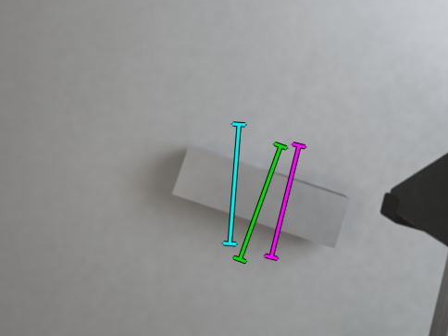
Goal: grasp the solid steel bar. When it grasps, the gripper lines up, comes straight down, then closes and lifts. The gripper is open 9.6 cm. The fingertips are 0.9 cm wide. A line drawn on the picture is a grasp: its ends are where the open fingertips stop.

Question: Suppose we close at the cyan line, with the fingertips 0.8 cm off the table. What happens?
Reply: It swings in the fingers, since they grip too far from its center of mass.
